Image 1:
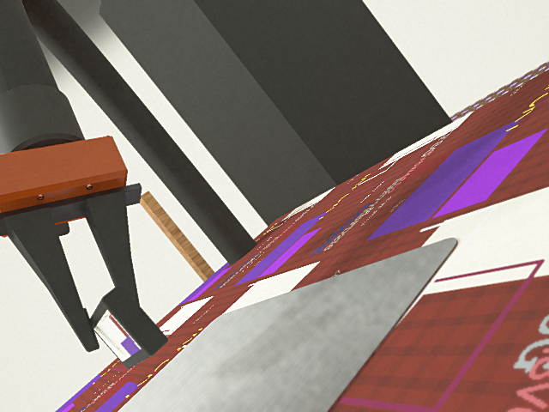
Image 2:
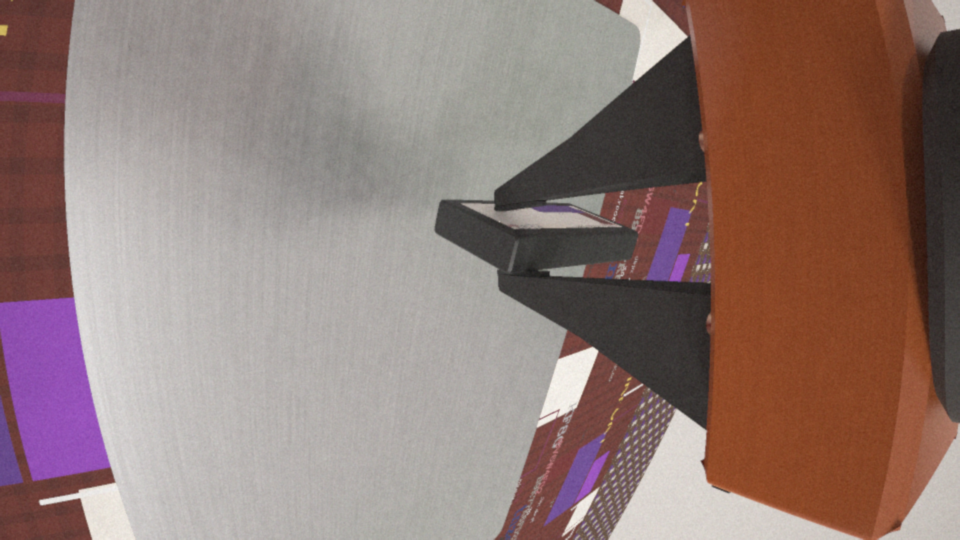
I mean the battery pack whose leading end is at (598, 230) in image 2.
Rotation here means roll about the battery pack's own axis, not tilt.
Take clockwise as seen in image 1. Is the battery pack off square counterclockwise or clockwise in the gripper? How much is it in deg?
22° counterclockwise
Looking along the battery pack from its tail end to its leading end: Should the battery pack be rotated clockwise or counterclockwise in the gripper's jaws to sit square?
counterclockwise
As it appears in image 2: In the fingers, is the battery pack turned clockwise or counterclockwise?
clockwise
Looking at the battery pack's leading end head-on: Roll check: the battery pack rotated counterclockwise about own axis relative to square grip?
yes
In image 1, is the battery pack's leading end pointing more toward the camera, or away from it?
toward
